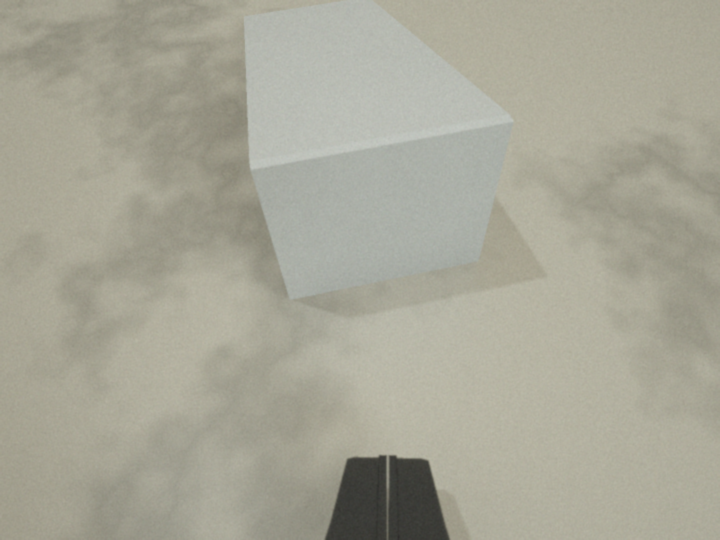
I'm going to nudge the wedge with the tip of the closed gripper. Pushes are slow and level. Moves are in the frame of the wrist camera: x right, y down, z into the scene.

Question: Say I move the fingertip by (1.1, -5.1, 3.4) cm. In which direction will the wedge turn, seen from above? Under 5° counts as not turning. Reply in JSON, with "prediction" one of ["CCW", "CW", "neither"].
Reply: {"prediction": "CCW"}

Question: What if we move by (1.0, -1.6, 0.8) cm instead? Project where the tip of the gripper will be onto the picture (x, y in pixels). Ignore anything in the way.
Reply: (439, 367)
